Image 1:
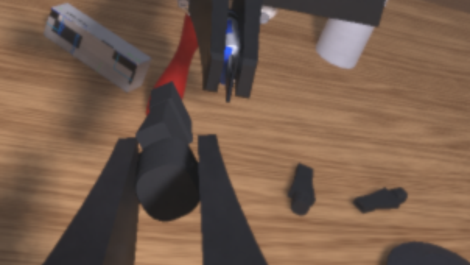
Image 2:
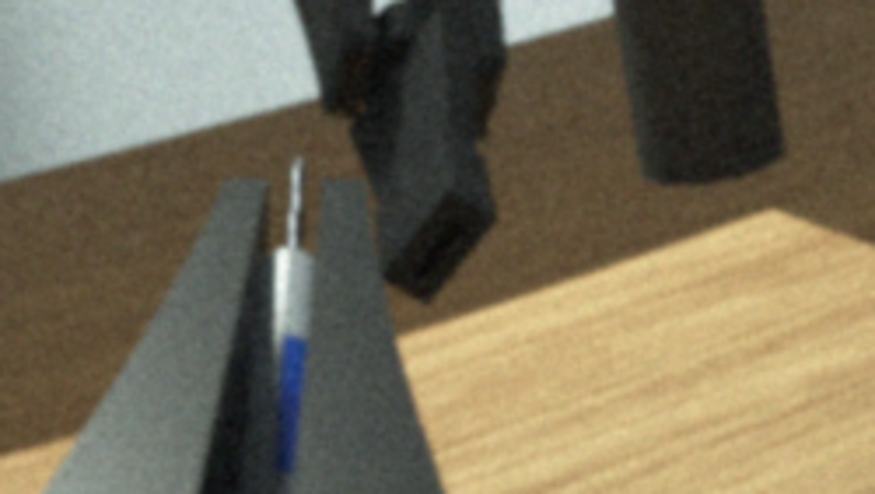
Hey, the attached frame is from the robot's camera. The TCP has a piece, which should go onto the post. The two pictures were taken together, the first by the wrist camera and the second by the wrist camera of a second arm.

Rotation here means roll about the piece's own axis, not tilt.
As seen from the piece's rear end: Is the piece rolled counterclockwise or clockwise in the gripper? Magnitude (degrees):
21.8° counterclockwise

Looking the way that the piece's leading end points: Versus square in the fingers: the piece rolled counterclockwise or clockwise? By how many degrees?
21.8° counterclockwise

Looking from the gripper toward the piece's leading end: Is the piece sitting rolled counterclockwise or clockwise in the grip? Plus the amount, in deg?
21.8° counterclockwise

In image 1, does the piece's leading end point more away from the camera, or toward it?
Away
